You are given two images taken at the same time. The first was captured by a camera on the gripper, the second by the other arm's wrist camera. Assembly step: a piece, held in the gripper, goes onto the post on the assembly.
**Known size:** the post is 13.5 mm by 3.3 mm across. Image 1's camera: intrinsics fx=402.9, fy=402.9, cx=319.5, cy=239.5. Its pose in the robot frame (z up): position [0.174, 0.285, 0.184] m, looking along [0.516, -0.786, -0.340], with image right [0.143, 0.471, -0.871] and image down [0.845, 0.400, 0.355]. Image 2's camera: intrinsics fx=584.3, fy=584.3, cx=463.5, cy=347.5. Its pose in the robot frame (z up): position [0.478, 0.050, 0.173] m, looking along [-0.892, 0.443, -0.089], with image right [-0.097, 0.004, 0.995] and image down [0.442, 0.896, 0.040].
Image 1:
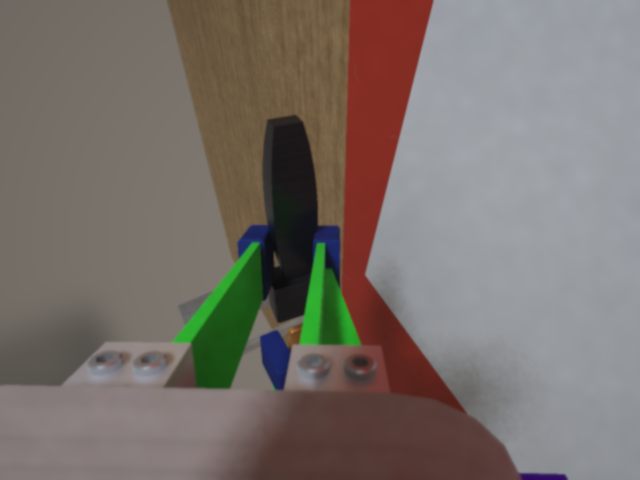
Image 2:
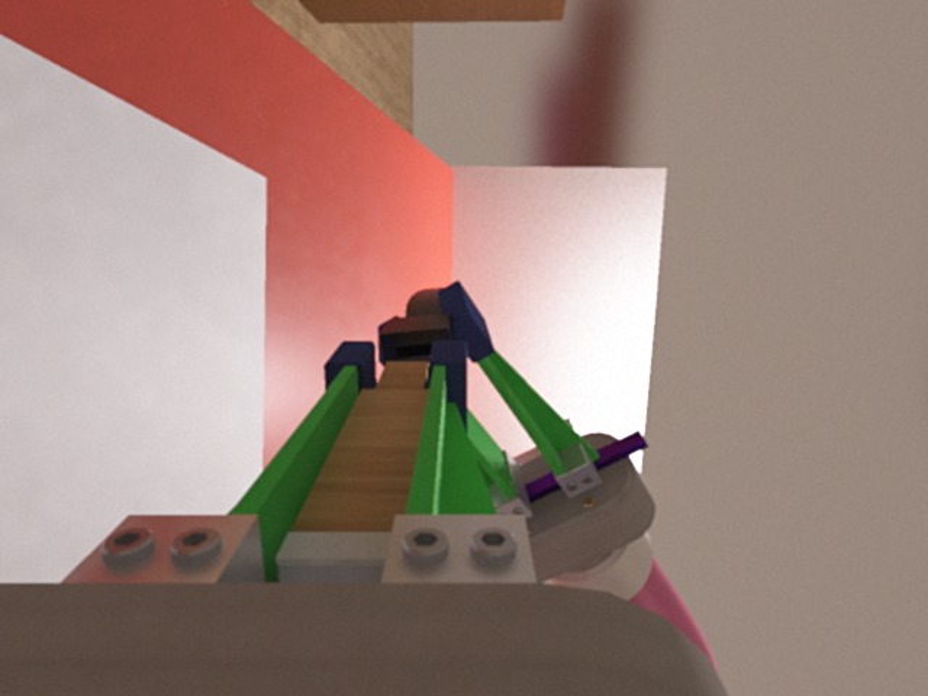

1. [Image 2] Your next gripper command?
Swing the piece's rear end 2° farther from the camera, pivoting on its leading end. Turn it 6° counterclockwise, as seen from its rear end. Move the piece 1.2 mm left and 1.5 mm farther from the camera. Then push it straight on.

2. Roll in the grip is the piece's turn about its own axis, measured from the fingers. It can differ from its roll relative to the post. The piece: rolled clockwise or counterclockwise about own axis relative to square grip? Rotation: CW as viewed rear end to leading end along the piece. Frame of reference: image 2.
counterclockwise
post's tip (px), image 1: [301, 325]
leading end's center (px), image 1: [297, 305]
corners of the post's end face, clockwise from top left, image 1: [290, 328], [311, 320], [312, 322], [291, 330]
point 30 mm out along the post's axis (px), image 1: [301, 282]
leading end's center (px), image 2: [416, 350]
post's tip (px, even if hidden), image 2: [407, 366]
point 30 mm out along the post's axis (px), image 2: [415, 341]
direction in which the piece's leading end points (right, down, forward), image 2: [-0.03, 0.30, -0.95]
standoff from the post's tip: 14.2 mm
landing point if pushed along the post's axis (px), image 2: [412, 362]
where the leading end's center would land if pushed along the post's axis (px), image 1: [297, 324]
